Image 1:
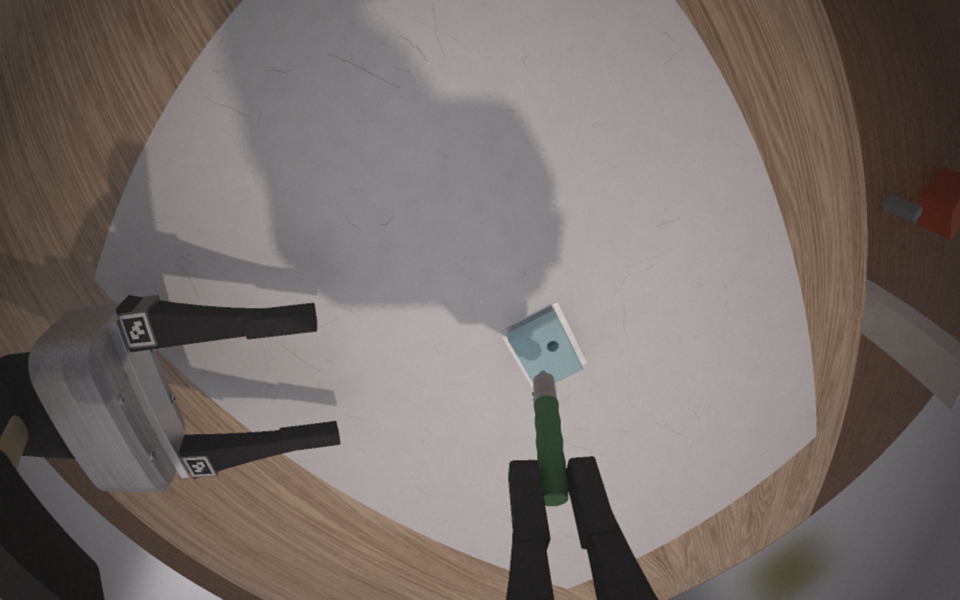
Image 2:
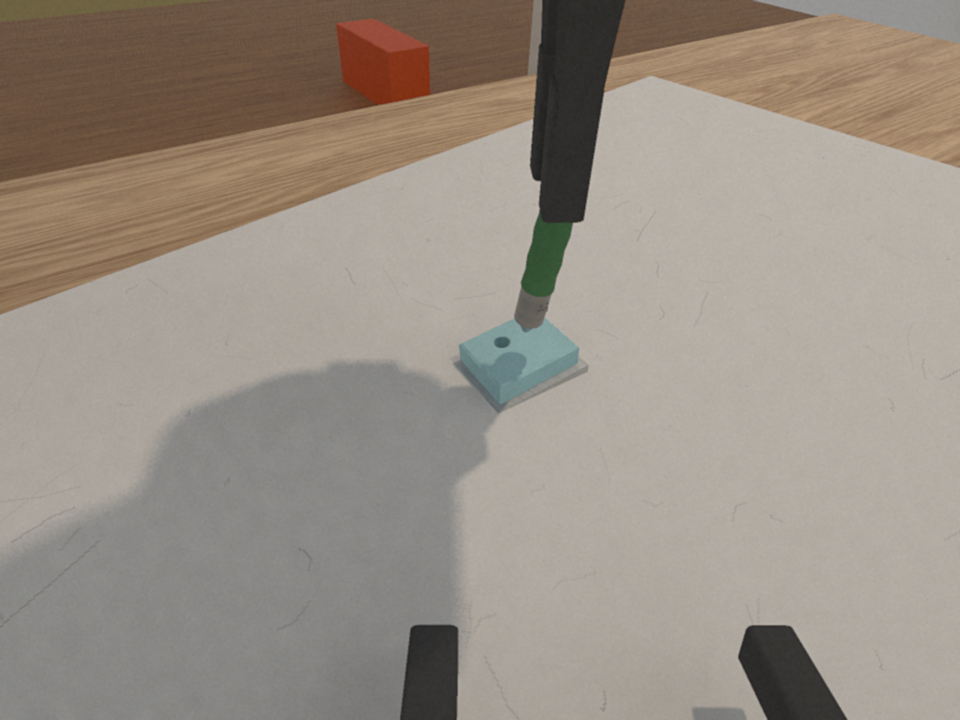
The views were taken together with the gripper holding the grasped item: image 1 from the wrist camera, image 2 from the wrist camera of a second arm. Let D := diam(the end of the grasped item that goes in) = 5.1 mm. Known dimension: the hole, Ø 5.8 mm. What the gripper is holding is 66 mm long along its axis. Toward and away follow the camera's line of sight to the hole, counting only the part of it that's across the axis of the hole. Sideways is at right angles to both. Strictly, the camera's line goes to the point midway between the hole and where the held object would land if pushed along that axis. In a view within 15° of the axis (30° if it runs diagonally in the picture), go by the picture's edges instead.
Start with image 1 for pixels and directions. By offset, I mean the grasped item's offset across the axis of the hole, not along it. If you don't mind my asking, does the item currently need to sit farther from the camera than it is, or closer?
closer

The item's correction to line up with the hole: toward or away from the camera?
Toward

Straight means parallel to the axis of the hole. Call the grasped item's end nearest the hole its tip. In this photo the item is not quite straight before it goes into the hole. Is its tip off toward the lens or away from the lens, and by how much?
Toward the lens, 7.5°

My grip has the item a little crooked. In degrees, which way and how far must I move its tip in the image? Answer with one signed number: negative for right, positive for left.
7.4°

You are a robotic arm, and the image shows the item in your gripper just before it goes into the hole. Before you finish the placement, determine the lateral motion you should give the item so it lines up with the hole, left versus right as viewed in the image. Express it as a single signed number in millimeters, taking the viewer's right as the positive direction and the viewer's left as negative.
+8.4 mm

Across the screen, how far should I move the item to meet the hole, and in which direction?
8.4 mm to the right

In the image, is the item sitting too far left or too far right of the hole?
Left
